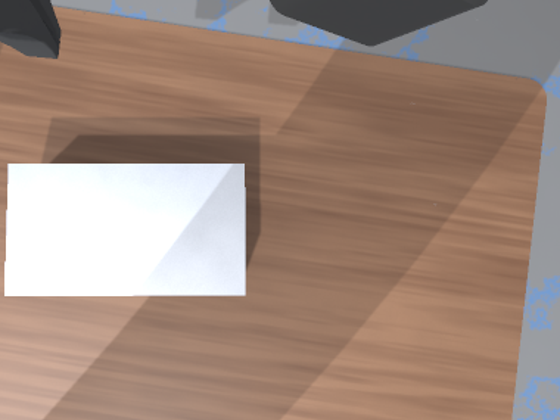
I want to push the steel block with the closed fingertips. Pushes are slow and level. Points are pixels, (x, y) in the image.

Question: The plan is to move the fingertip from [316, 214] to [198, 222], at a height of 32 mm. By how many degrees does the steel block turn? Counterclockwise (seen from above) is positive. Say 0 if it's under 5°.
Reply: 0

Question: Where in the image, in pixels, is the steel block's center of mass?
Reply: [133, 228]

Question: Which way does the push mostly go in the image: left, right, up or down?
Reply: left
